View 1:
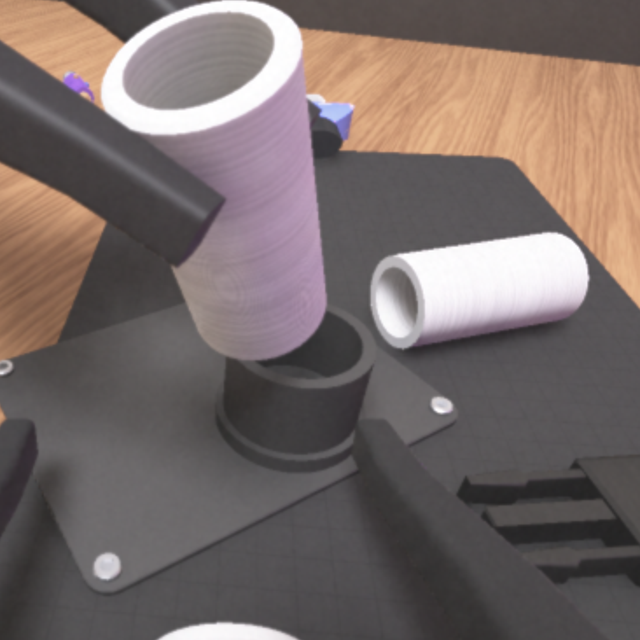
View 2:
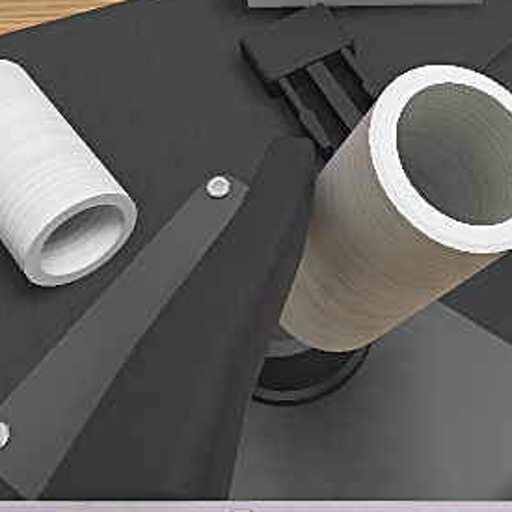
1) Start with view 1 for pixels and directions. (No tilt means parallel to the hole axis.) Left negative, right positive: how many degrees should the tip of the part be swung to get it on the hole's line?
-11.4°
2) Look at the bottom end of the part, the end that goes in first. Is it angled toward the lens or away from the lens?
away
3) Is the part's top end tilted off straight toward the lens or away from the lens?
Toward the lens, 20.8 degrees.
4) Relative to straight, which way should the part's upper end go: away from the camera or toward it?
Its upper end should go away from the camera.
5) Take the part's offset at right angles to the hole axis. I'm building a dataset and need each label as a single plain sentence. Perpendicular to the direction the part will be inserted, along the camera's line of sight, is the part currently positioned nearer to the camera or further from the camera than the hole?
It is positioned nearer to the camera.
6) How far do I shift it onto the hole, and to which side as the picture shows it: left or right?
11.1 mm to the right
